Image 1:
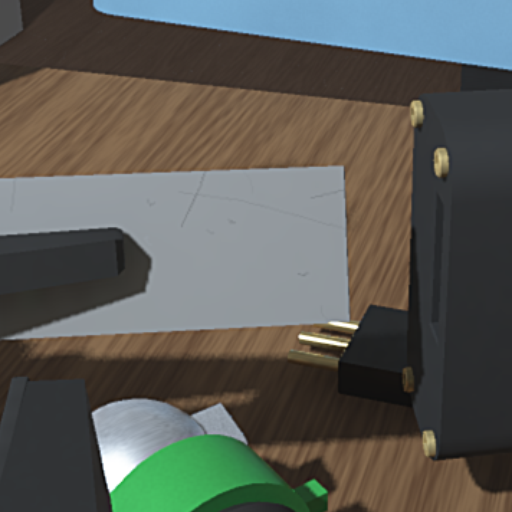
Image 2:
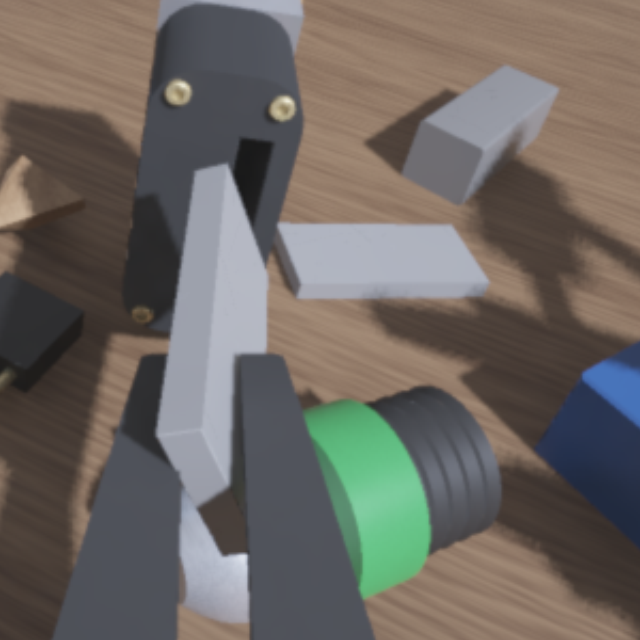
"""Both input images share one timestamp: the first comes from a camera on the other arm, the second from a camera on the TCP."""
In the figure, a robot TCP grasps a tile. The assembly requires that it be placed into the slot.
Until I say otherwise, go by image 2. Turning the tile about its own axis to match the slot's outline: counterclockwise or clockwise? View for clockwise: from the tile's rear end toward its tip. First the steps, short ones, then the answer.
Across its tip, its midline runs from [218, 227] to [248, 221]
Matched to the slot, that would run from [217, 221] to [248, 227]
So it's rolled about 27° counterclockwise
=> Clockwise

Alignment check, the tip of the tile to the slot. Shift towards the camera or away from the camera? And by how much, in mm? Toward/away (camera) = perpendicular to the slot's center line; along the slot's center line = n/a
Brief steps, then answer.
Image 2: tip at [233, 224], slot at [243, 197]
Image 1: tip at [346, 243], slot at [436, 267]
Let g be the gap along the axis, d the offset away from image 2's camera, and s the offset to the right in image 2
s ≈ -2.3 mm
In image 2 it looks 5.2 mm out along the axis: 0.59 g + 0.81 d + 0.01 s = 5.2
In image 1 it looks 15.8 mm out along the axis: 0.98 g + 0.07 d - 0.19 s = 15.8
Solving: g = 16.1 mm, d = -5.2 mm
=> Away, 5.2 mm

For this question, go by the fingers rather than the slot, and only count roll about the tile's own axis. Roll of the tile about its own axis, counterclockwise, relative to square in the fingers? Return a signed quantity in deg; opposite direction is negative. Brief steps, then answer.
Across its tip, its midline runs from [218, 227] to [248, 221]
Square in the fingers, that would run from [217, 223] to [248, 225]
So it's rolled about 18° counterclockwise
=> 18

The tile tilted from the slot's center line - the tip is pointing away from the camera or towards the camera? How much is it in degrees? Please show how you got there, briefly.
Tip at [233, 224]
50 mm back along its center line: [217, 431]
If it were straight, that would be at [238, 434]
The difference has a component of 2.6 px towards the camera
At about 4.4 px/mm, that's 2.6 / 4.4 = 0.6 mm
Its rear end leans asin(0.6 / 50) = 1° that way, so its tip points away from the camera
=> Away, 1°
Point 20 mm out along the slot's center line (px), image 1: [327, 275]
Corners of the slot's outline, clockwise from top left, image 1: [434, 188], [443, 206], [437, 343], [429, 322]
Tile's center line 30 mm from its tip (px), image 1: [178, 250]
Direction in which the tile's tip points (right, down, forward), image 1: [0.99, -0.03, 0.11]
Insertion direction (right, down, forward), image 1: [0.98, -0.06, 0.17]
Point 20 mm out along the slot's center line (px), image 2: [246, 257]
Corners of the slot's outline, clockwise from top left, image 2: [240, 138], [273, 143], [246, 250], [216, 246]
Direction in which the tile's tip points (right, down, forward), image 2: [0.08, -0.59, 0.80]
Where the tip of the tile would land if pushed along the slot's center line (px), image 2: [231, 177]
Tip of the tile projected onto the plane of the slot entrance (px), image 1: [433, 236]
